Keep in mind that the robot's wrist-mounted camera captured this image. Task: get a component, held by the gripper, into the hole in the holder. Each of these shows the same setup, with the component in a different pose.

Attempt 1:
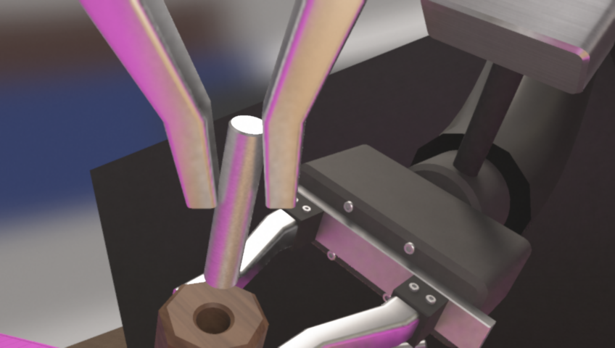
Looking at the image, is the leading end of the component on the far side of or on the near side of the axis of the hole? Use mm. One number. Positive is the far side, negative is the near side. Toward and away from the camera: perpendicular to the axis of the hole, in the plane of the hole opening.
0.0
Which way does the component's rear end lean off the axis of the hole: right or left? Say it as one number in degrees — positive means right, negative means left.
0
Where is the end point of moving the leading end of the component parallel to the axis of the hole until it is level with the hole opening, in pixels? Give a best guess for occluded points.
[213, 317]
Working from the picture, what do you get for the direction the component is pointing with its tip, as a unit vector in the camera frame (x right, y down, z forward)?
[-0.22, 0.83, 0.50]

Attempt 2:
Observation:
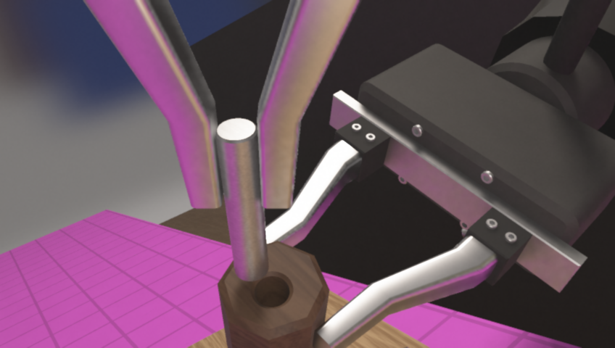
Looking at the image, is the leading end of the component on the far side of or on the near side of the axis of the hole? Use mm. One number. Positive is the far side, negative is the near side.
4.4
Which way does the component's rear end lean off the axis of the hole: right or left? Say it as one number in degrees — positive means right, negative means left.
-2
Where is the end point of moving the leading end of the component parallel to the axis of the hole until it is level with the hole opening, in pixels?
[252, 277]
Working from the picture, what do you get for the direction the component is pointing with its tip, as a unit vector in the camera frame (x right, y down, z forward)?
[0.01, 0.77, 0.64]

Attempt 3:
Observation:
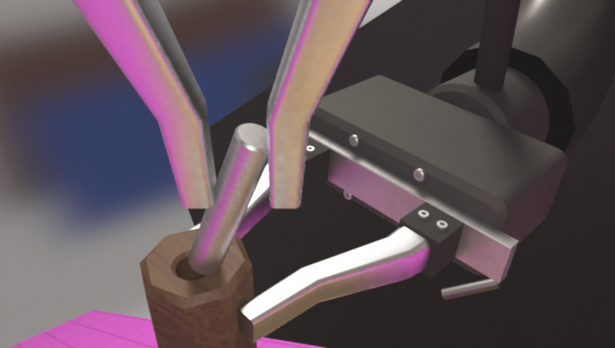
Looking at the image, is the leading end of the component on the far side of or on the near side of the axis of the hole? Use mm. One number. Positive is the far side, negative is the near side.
-1.4
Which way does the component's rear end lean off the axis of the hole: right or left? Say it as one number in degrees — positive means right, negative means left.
18
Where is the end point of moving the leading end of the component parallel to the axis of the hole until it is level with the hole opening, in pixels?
[205, 265]
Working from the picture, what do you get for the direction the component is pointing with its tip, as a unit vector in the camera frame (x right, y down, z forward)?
[-0.36, 0.70, 0.62]

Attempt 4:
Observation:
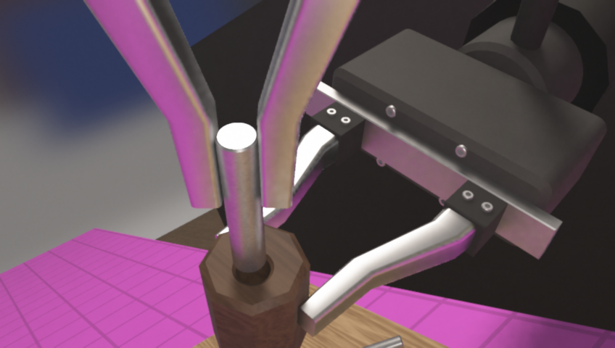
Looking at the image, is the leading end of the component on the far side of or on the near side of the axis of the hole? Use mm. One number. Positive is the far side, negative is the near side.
2.0
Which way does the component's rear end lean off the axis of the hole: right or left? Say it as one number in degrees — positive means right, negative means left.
0
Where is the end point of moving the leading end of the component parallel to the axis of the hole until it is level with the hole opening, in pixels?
[249, 262]
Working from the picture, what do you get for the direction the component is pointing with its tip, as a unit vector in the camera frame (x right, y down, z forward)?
[-0.02, 0.69, 0.72]
